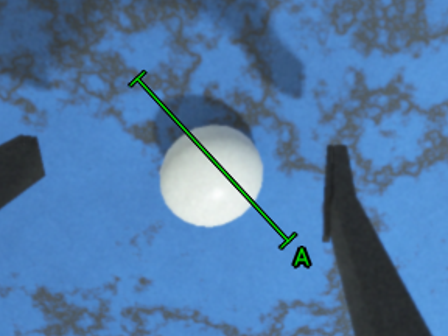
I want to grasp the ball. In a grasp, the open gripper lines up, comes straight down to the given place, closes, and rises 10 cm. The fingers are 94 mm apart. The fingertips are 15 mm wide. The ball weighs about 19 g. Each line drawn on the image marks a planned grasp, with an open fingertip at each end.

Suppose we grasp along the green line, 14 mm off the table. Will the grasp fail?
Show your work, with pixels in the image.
Open fingertips: (137, 78) and (288, 240)
Way in: clear.
The fingers overlap it by 25 mm from their tips.
Width at the pads: 39 mm
Once gripped, the pads press on it head-on.
Weight: about 19 g
Center of mass: (213, 174), 1 mm horizontally from the middle of where it's gripped
The pads can hold that.
Answer: No
